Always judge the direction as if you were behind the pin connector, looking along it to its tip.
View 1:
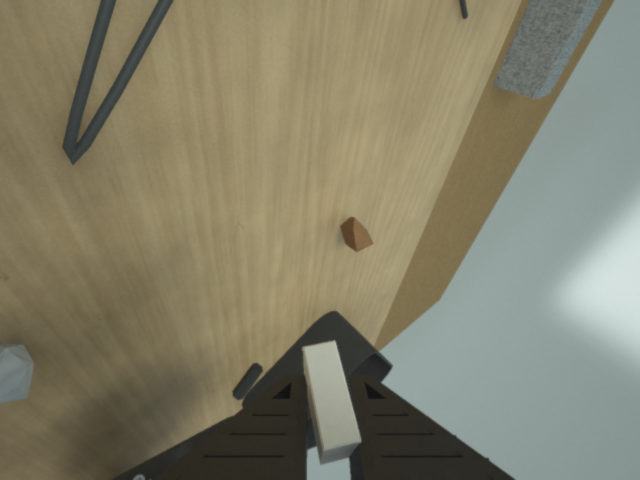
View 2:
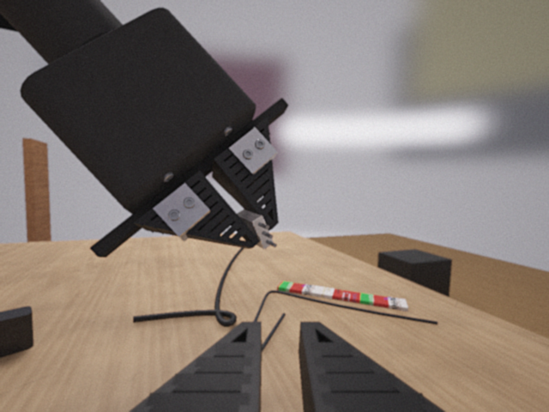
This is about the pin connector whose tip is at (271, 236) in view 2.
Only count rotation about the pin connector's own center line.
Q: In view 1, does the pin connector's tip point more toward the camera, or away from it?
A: away

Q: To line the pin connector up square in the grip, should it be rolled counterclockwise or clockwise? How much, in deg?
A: 12 degrees clockwise
